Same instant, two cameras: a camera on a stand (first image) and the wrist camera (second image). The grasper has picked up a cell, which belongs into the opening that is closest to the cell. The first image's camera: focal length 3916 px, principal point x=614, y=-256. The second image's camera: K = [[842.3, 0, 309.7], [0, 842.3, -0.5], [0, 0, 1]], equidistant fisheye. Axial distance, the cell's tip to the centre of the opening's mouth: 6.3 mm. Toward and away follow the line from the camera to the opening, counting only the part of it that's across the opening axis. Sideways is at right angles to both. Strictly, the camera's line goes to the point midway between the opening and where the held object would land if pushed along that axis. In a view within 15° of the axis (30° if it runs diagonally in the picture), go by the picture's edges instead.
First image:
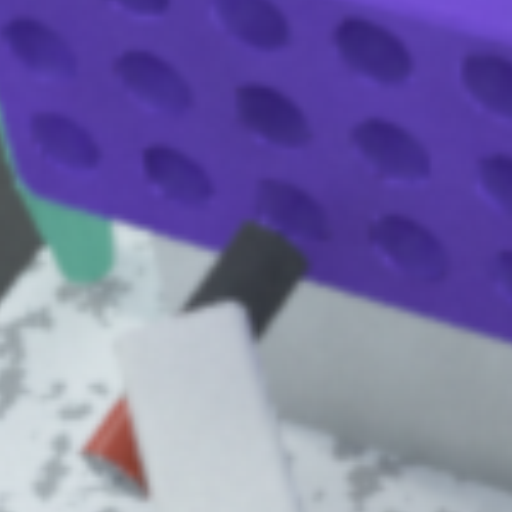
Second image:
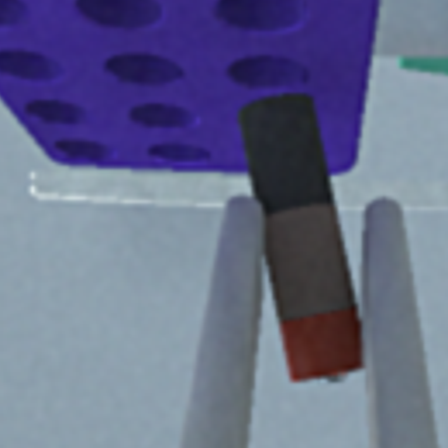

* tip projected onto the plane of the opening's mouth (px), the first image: x=294, y=219
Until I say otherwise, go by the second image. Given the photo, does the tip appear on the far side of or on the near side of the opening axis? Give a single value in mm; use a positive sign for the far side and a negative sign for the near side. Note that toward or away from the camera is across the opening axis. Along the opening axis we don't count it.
-0.5
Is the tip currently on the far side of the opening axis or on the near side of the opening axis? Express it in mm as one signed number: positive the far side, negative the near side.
-0.5
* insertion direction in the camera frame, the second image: [0.02, -0.87, 0.50]
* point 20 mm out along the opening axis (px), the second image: x=263, y=176
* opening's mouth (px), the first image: x=291, y=212
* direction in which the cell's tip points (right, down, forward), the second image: [-0.20, -0.91, 0.37]
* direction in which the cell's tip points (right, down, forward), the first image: [0.51, -0.73, 0.45]
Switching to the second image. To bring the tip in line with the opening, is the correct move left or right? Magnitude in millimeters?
1.5 mm left
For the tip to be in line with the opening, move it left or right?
left
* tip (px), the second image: x=275, y=104
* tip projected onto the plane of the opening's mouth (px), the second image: x=276, y=73
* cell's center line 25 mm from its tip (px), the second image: x=301, y=237
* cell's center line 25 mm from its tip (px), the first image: x=196, y=358
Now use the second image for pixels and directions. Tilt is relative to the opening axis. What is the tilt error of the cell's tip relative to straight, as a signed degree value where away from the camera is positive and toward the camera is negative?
-7°
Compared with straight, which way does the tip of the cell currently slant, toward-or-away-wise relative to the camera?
Toward the camera
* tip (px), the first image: x=276, y=244
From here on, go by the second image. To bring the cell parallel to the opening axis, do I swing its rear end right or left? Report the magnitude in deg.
13° left
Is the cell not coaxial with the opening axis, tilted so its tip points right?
no
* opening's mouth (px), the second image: x=268, y=74
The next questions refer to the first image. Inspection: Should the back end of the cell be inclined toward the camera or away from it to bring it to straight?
The back end should be inclined 15° toward the camera.
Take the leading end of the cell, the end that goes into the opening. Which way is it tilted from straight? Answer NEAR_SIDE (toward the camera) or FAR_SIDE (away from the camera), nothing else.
NEAR_SIDE
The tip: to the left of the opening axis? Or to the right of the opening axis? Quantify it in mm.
1.2 mm right
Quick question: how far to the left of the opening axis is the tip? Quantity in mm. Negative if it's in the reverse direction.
-1.2
